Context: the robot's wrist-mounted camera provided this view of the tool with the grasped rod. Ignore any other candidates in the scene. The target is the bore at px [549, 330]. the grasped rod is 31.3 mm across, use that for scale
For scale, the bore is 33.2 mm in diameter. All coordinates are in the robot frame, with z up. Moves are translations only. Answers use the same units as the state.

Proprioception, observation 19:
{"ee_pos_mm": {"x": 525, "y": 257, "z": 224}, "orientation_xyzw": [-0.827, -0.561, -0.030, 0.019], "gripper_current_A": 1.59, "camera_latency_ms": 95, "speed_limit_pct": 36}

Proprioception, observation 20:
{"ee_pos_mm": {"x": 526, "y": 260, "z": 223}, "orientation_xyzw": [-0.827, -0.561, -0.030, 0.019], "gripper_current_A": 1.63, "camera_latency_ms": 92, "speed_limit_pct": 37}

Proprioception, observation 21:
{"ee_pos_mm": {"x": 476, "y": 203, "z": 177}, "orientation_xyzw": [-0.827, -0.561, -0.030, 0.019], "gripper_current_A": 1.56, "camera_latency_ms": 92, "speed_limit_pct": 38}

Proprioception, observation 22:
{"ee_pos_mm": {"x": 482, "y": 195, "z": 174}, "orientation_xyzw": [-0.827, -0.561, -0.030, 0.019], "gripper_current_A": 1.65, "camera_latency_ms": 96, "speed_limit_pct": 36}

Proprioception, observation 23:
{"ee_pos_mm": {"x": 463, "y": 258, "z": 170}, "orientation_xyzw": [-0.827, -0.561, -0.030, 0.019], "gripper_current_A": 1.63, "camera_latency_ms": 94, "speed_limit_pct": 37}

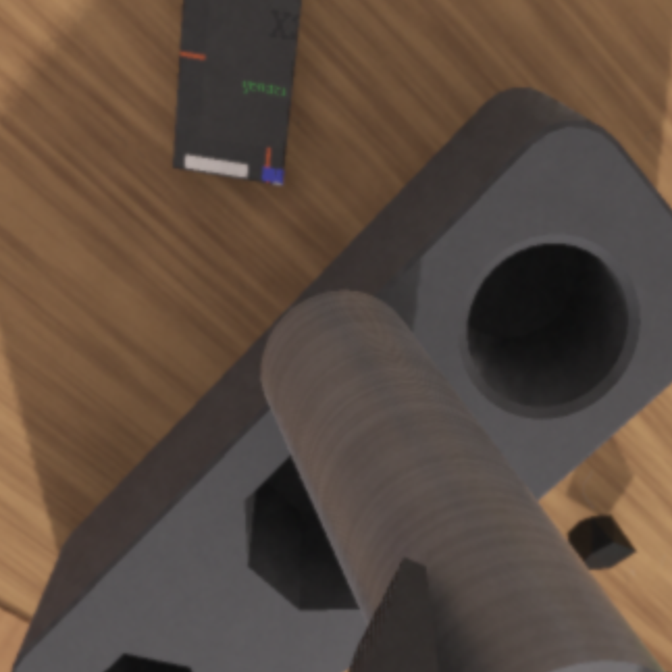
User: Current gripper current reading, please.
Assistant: 1.63 A
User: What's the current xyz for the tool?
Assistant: {"x": 463, "y": 258, "z": 170}
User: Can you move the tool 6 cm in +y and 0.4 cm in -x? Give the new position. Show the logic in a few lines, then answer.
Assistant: Now at {"x": 463, "y": 258, "z": 170}
Move by {"x": -4, "y": 60, "z": 0}
x: 463 - 4 = 459
y: 258 + 60 = 318
z: 170 + 0 = 170
=> {"x": 459, "y": 318, "z": 170}
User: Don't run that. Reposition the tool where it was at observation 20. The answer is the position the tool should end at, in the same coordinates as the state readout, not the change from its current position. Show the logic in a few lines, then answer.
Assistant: Now at {"x": 463, "y": 258, "z": 170}
Move by {"x": 63, "y": 2, "z": 53}
x: 463 + 63 = 526
y: 258 + 2 = 260
z: 170 + 53 = 223
=> {"x": 526, "y": 260, "z": 223}
